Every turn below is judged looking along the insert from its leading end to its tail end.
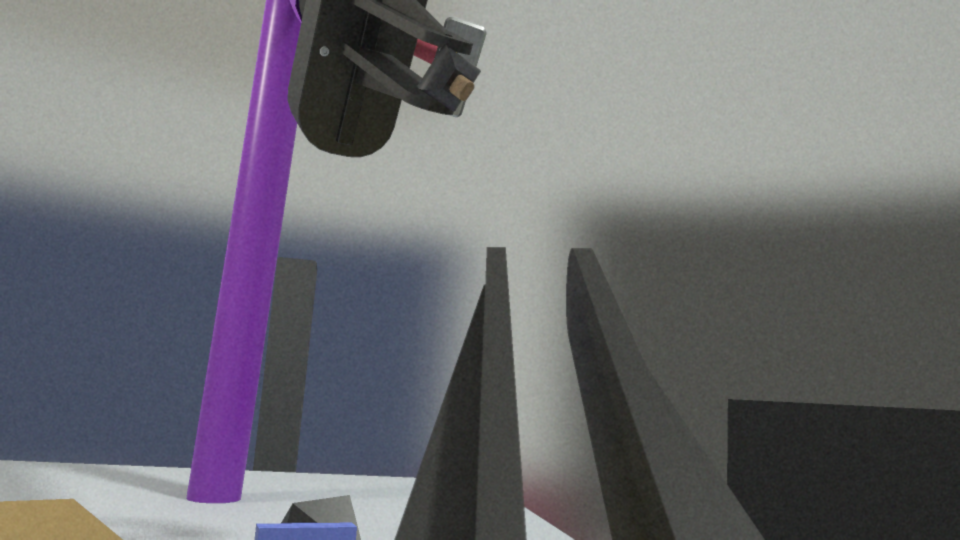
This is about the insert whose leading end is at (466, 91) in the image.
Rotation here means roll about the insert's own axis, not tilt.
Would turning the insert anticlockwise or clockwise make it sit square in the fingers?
Anticlockwise
